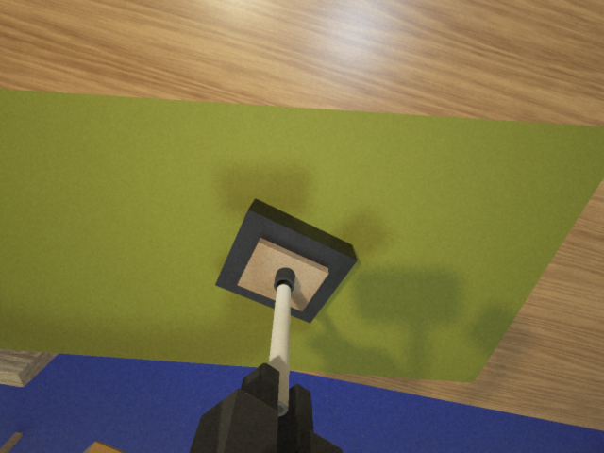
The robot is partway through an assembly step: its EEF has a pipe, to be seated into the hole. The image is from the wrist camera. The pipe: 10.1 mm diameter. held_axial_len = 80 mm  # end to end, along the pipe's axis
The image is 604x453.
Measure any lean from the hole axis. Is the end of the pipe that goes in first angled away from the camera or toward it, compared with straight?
away
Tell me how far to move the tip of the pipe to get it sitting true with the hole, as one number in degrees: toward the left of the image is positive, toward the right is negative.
-3°
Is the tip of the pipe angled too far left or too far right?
Too far left
